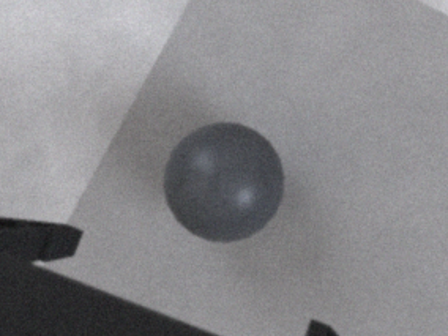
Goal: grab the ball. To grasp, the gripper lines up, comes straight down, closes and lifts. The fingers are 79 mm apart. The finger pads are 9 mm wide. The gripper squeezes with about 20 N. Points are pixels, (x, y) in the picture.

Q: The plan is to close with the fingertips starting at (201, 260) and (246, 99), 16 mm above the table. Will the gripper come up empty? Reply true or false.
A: false
